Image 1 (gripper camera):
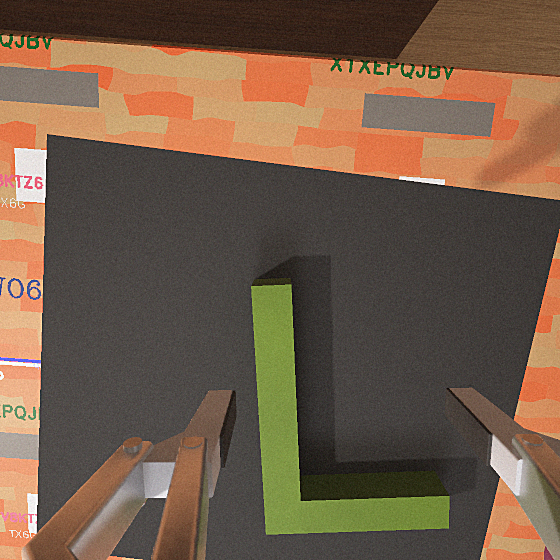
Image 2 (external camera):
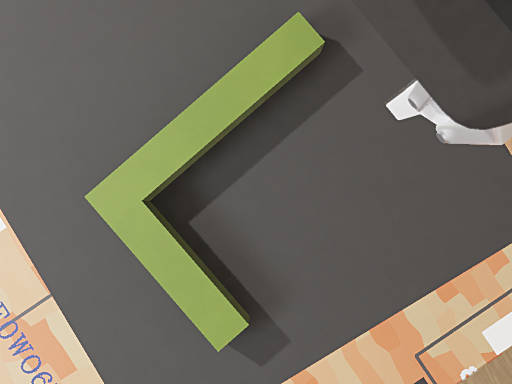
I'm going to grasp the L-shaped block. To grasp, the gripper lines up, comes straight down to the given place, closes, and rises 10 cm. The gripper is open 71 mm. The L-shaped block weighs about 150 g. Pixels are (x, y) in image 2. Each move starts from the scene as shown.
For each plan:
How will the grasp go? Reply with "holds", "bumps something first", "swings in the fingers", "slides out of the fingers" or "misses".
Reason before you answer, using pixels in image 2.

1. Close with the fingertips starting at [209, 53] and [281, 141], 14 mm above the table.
Way in: clear.
The fingers overlap it by 12 mm from their tips.
Width at the pads: 23 mm
Once gripped, the pads press on it head-on.
Weight: about 150 g
Center of mass: [198, 177], 59 mm horizontally from the middle of where it's gripped
The pads can hold that.
Answer: holds

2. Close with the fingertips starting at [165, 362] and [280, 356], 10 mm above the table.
Way in: clear.
Between the pads: nothing. They close 4 mm to the side of it.
Answer: misses

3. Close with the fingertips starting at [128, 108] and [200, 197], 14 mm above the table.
Way in: clear.
The fingers overlap it by 11 mm from their tips.
Width at the pads: 23 mm
Once gripped, the pads press on it head-on.
Weight: about 150 g
Center of mass: [198, 177], 23 mm horizontally from the middle of where it's gripped
The pads can hold that.
Answer: holds

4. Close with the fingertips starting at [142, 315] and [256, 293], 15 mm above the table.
Way in: clear.
The fingers overlap it by 10 mm from their tips.
Width at the pads: 31 mm
Once gripped, the pads press on it about 20° from head-on.
Weight: about 150 g
Center of mass: [198, 177], 78 mm horizontally from the middle of where it's gripped
That's more twist than the pads can resist.
Answer: swings in the fingers

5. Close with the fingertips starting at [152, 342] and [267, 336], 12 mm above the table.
Way in: clear.
The fingers overlap it by 14 mm from their tips.
They meet a corner or a slope.
That's too steep for friction to hold.
Answer: slides out of the fingers

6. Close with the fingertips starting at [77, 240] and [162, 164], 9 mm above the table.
Way in: a finger hits the L-shaped block at [153, 156].
Answer: bumps something first
